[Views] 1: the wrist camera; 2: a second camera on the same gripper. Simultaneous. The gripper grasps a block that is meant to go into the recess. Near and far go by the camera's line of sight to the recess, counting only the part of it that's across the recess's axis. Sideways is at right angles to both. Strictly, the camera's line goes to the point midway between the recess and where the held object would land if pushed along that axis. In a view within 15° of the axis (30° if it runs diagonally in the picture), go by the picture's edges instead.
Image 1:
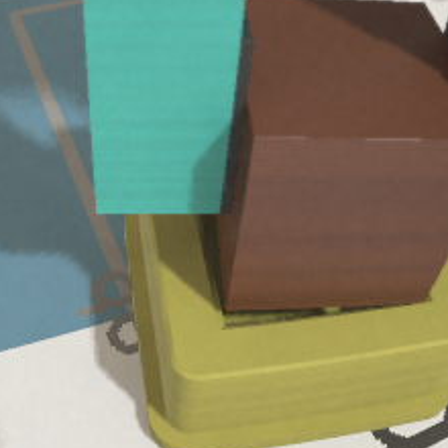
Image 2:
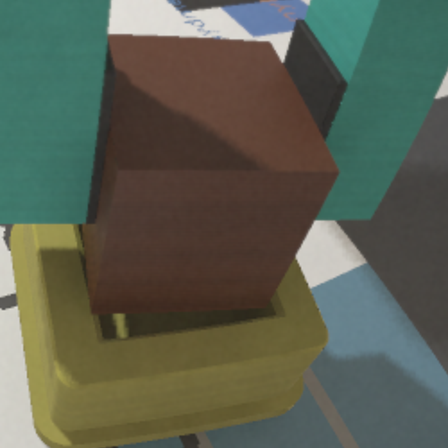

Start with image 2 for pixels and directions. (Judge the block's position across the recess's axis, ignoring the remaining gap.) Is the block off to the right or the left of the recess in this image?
The left
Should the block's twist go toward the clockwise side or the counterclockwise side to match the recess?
counterclockwise
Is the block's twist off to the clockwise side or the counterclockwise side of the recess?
clockwise
